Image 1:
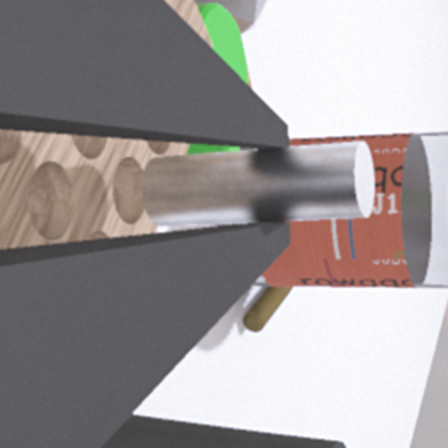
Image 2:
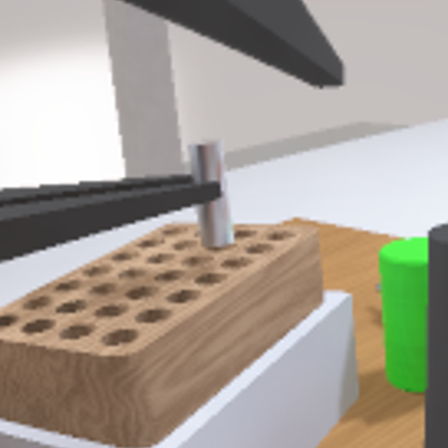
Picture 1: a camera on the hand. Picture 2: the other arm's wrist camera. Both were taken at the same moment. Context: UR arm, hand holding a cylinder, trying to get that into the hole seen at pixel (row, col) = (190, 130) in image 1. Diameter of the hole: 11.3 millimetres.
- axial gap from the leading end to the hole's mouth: 8 mm
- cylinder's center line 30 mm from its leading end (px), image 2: (206, 152)
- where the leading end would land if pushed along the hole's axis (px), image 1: (113, 193)
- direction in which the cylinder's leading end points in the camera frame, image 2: [0.09, 0.94, 0.32]
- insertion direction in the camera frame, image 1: [-0.94, 0.02, 0.34]
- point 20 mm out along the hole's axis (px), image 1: (241, 187)
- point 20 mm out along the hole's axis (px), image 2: (229, 204)
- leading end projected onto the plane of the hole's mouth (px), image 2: (220, 266)
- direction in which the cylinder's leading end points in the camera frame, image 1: [-0.94, 0.05, 0.34]

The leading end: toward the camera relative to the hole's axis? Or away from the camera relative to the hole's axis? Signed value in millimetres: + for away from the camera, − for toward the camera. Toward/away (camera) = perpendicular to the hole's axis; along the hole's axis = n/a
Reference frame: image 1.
-6

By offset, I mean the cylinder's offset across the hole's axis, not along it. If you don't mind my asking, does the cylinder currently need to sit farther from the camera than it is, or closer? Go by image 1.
farther
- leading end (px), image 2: (217, 242)

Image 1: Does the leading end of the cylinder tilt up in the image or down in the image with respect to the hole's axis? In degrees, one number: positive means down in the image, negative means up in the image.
1.7

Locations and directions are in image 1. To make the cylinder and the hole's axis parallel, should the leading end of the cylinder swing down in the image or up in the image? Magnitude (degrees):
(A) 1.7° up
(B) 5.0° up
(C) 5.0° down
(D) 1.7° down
A
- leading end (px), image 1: (159, 191)
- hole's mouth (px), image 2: (236, 263)

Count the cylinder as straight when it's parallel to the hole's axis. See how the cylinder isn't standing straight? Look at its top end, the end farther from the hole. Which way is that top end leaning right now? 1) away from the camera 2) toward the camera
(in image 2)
1
